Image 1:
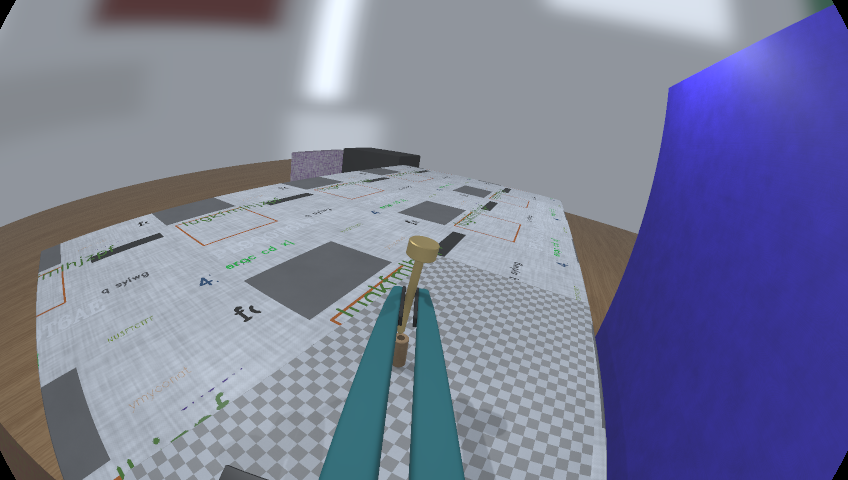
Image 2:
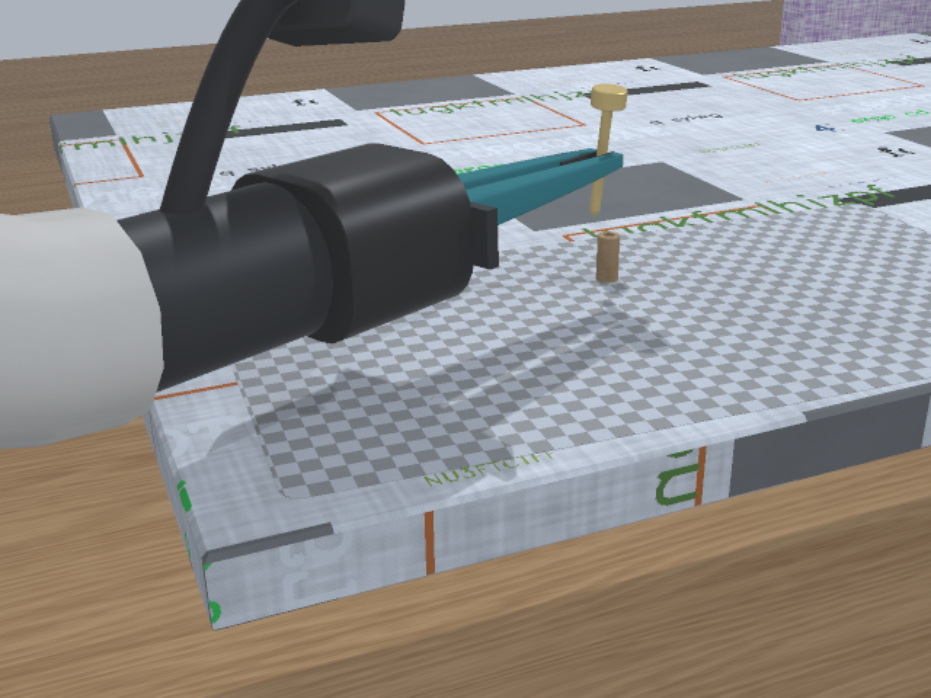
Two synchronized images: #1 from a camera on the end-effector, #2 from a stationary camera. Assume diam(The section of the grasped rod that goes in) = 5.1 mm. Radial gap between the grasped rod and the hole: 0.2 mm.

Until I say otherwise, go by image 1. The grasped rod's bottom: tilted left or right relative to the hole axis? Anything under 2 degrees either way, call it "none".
left
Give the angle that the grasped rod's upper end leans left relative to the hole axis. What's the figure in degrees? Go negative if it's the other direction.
-6.0
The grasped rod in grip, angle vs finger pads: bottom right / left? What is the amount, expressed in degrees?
left, 8.3 degrees
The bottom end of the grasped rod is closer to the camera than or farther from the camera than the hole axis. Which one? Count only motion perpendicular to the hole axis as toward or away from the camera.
closer
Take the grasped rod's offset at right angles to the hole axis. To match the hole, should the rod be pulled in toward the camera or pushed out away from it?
Pushed out
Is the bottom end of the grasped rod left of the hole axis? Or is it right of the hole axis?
left
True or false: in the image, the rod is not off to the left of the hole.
False
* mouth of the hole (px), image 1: [401, 337]
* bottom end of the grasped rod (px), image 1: [399, 333]
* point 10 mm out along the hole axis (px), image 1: [402, 326]
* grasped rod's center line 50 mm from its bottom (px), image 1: [418, 263]
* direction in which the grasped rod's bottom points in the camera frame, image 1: [-0.25, 0.90, 0.35]
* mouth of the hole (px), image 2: [608, 234]
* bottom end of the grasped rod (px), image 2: [593, 215]
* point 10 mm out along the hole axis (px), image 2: [609, 215]
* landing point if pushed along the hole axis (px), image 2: [593, 239]
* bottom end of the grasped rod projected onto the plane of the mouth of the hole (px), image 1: [397, 348]
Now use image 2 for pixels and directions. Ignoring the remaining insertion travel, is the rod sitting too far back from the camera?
No.
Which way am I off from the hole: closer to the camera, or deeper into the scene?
Closer to the camera.
